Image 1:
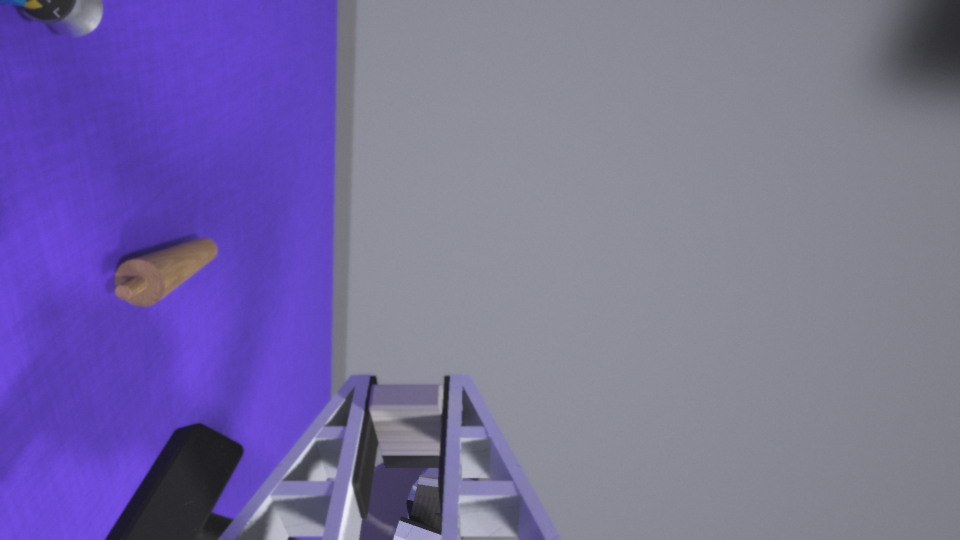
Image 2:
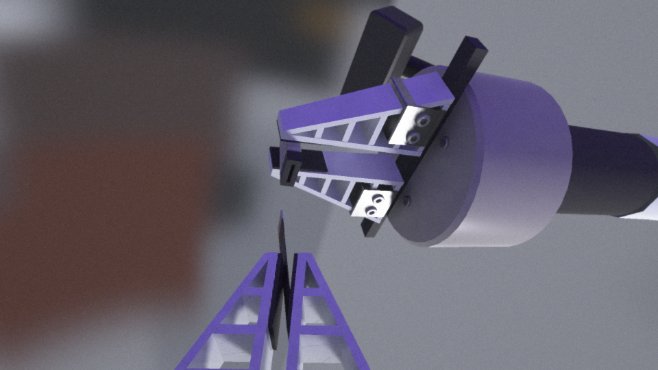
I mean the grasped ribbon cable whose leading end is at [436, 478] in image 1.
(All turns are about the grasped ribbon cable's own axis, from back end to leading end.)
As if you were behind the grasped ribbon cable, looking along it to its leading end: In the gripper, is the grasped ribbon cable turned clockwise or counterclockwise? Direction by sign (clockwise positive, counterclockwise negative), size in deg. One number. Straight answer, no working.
+11
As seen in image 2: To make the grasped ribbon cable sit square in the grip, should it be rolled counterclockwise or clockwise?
Counterclockwise
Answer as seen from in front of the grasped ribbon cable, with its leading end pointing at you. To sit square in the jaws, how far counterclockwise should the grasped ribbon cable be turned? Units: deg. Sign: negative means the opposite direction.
-11
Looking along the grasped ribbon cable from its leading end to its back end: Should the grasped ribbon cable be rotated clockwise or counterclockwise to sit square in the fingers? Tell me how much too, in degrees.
Clockwise, 11°
